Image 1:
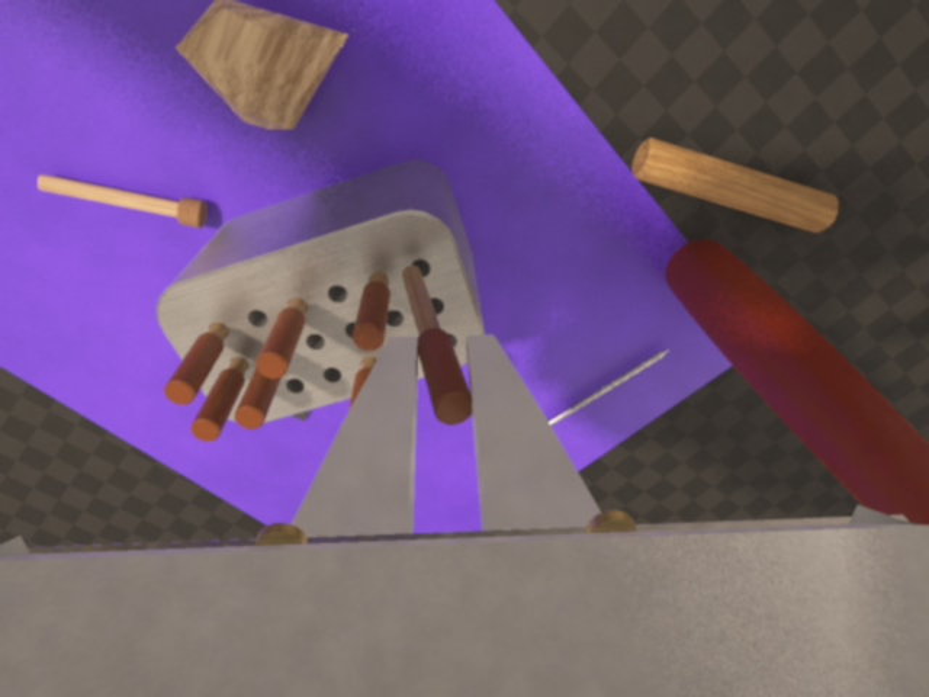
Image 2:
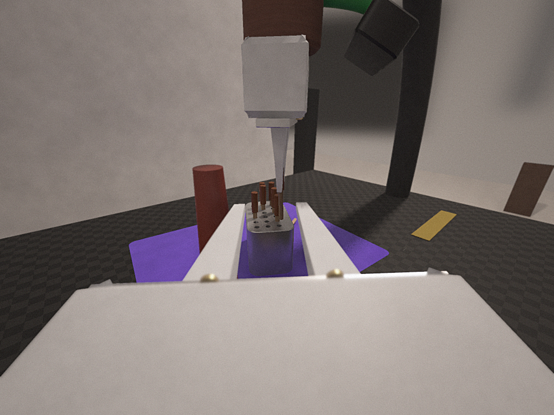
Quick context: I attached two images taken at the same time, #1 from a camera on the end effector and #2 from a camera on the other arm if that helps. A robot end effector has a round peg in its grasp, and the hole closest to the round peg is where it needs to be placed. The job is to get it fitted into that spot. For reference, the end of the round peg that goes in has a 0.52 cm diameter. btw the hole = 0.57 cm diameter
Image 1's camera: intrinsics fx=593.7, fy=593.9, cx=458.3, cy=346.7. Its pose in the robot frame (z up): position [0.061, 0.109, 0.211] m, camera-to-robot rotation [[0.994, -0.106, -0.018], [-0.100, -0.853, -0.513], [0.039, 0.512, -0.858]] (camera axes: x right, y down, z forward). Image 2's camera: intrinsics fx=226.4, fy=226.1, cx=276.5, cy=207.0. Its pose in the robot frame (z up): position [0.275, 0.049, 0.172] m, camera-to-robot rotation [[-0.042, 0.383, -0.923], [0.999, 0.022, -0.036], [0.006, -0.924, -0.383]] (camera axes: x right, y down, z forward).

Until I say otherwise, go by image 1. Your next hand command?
Swing the round peg's rear end 9° left, pivoting on its tip. Move the round peg 2.3 mm right and 1.6 mm farther from the camera. Then push it straight in.
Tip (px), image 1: (411, 274)
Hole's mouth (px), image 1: (420, 268)
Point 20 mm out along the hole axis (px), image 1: (419, 300)
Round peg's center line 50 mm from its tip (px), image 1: (444, 378)
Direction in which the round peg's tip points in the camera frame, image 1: [-0.20, -0.51, 0.84]
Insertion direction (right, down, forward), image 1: [-0.04, -0.51, 0.86]
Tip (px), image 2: (281, 218)
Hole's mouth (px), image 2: (279, 225)
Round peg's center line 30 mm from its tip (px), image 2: (280, 194)
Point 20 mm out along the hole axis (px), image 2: (279, 209)
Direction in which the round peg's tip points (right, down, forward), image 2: [0.03, 0.85, 0.52]
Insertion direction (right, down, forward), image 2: [-0.01, 0.92, 0.38]
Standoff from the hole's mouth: 7.9 mm
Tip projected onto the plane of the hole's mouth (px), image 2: (281, 224)
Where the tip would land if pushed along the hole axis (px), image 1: (412, 262)
